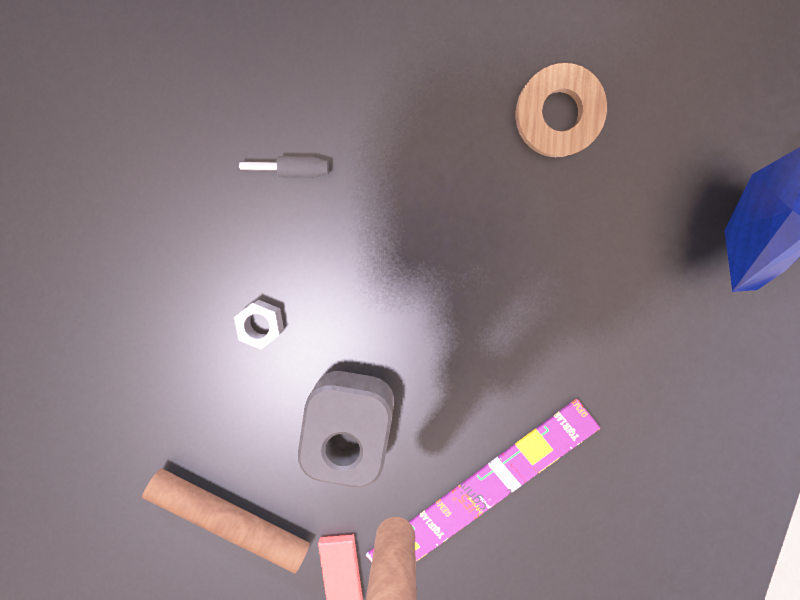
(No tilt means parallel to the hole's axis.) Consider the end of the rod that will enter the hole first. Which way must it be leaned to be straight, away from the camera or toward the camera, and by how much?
Toward the camera, 11°
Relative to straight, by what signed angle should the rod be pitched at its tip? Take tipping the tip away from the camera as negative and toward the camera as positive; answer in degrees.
+11°
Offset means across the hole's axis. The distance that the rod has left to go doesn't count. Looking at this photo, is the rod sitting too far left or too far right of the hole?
It's sitting too far right.
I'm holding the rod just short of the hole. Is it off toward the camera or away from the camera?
It's off away from the camera.
